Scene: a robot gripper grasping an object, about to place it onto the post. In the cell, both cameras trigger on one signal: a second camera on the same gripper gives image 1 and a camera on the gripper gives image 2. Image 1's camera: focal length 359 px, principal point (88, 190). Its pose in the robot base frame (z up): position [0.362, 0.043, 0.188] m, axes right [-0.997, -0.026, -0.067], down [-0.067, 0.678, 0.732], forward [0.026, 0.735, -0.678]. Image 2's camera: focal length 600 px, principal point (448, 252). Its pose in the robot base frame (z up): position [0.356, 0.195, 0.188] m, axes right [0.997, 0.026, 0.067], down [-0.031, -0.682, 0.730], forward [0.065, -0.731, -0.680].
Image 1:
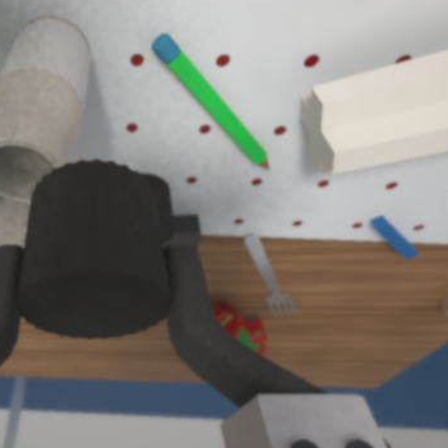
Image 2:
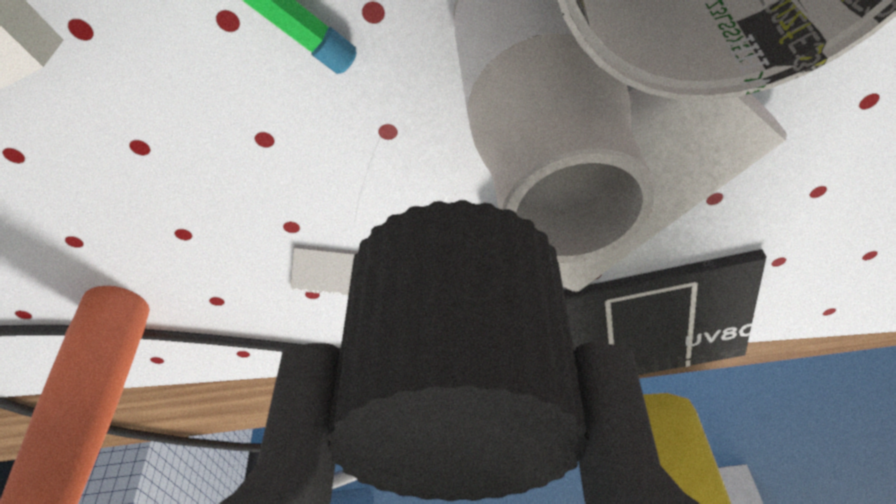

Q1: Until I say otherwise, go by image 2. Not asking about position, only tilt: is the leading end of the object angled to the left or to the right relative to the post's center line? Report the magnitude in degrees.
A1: 4° right

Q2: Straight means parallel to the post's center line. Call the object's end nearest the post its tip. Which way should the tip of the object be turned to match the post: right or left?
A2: Left
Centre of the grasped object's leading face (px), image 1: (92, 204)
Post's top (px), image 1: (19, 174)
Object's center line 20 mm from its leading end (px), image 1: (93, 267)
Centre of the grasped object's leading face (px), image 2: (455, 275)
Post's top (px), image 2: (578, 213)
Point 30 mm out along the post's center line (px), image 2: (622, 354)
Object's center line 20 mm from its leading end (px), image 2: (456, 381)
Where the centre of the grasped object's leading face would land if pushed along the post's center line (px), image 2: (450, 225)
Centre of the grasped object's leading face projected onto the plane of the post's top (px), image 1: (95, 174)
